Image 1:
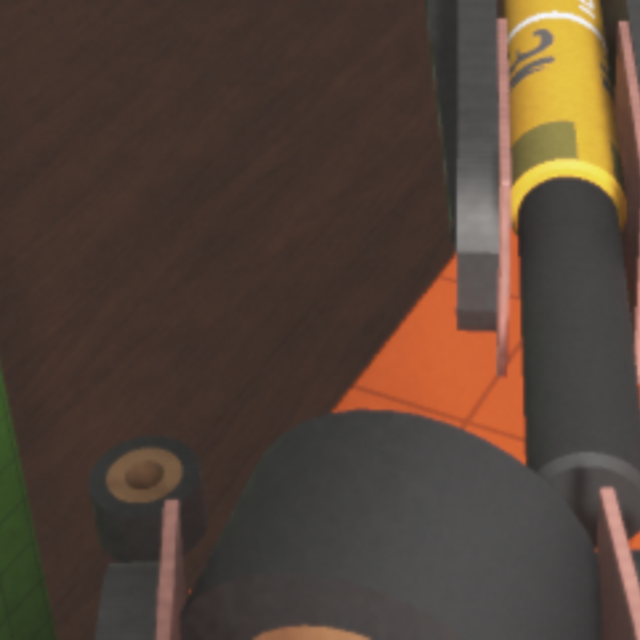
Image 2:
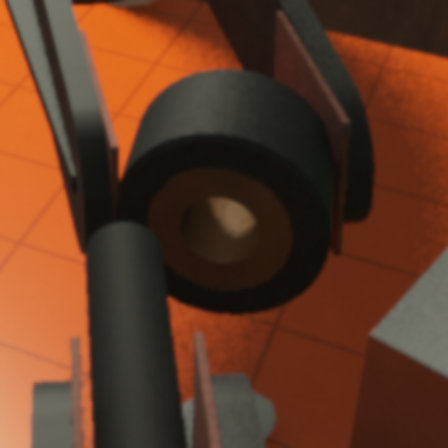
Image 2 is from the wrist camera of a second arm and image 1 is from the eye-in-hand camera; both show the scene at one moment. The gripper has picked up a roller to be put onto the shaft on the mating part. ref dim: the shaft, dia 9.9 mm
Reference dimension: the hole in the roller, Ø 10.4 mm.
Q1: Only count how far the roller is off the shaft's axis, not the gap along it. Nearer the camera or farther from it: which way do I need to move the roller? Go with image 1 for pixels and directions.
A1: Nearer the camera.

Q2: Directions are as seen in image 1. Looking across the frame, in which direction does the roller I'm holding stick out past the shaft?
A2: To the left.

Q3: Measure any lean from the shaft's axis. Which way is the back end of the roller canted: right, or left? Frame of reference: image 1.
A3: It's canted left.

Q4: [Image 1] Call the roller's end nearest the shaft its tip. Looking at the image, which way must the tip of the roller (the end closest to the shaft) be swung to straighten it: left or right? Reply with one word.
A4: left
